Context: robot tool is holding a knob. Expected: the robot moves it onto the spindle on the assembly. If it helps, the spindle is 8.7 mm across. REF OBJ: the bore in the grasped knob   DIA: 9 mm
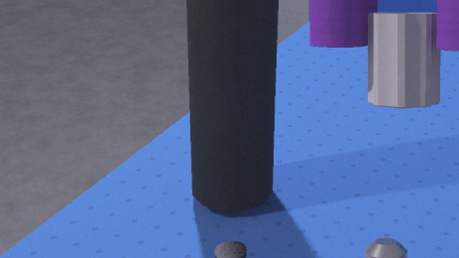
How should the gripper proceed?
Move the knob 3.5 mm left and 2.8 mm to the near side. Then guide it straight on.

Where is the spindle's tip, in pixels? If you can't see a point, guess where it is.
(386, 241)

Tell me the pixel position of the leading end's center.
(403, 103)

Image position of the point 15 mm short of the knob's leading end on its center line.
(404, 29)

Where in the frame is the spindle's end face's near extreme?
(385, 245)

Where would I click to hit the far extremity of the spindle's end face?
(386, 237)

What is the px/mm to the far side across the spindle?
1.6

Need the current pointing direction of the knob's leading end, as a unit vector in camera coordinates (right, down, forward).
[0.00, 0.99, 0.14]

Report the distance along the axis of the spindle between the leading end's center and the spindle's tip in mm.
28.1 mm

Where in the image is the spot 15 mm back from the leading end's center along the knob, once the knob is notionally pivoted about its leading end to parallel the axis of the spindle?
(404, 29)

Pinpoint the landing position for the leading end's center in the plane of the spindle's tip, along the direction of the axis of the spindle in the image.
(403, 237)
